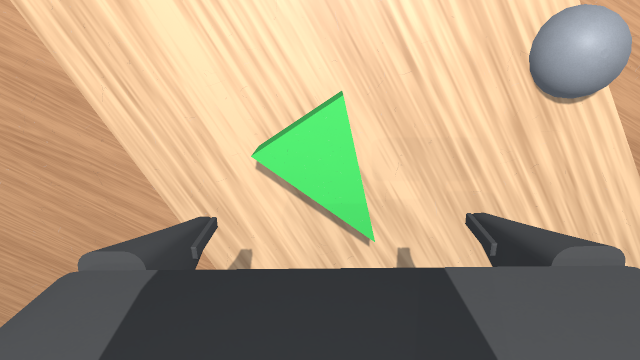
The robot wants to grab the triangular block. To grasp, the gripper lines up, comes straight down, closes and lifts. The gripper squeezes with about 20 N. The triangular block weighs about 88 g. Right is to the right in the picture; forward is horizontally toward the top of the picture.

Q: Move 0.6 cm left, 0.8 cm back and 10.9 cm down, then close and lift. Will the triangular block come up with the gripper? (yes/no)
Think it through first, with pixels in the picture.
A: Open fingertips: (254, 164) and (399, 161)
Their height above the table: 1.7 cm
Way in: clear.
The fingers overlap it by 1.1 cm from their tips.
Width at the pads: 5.4 cm
Once gripped, the pads press on it about 20° from head-on.
Weight: about 88 g
Center of mass: (324, 161), 0.8 cm horizontally from the middle of where it's gripped
The pads can hold that.
Answer: yes

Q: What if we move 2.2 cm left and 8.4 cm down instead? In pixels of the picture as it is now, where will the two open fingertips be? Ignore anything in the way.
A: (220, 162) and (381, 159)

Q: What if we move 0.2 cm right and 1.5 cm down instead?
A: (230, 207) and (457, 204)

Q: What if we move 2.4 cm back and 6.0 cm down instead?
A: (250, 214) and (423, 212)

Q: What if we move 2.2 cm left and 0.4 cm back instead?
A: (165, 230) and (409, 227)
